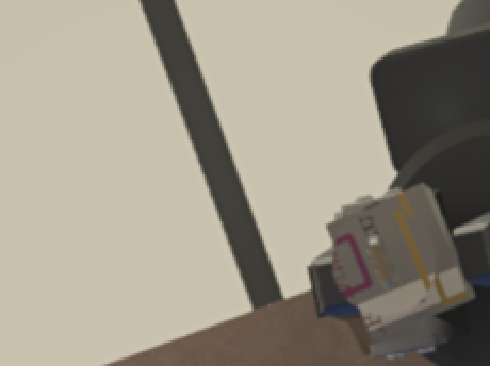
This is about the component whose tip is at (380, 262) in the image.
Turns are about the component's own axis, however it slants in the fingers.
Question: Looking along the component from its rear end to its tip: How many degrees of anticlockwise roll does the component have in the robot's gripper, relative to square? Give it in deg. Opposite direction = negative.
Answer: -11

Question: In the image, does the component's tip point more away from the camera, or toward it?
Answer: Toward

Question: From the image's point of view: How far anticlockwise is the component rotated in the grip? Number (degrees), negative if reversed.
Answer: 11
